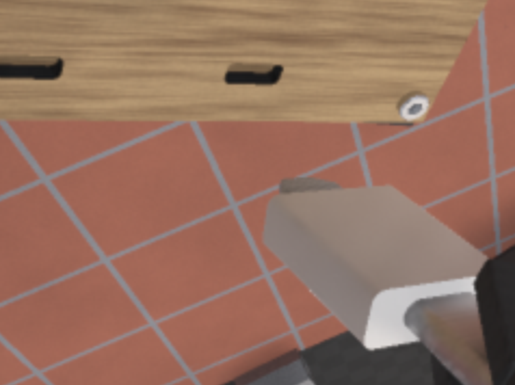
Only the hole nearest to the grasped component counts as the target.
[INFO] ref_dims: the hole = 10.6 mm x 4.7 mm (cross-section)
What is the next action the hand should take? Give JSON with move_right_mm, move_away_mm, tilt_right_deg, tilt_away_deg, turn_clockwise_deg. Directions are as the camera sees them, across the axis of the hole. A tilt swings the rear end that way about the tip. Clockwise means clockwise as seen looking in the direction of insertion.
{"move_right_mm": 1.4, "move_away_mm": 1.1, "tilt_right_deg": -15, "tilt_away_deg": 16, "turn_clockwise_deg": 0}
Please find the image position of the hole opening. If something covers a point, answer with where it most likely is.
(253, 74)
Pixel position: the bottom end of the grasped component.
(295, 185)
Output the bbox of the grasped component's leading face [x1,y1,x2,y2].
[277, 176, 313, 194]
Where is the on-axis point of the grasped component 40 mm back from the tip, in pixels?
(445, 313)
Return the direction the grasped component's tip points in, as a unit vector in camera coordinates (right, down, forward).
[-0.50, -0.47, 0.73]
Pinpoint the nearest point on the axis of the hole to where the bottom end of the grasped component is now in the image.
(305, 185)
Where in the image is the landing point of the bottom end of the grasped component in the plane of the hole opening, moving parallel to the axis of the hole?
(244, 73)
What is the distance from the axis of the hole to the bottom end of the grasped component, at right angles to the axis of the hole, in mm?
1.8 mm
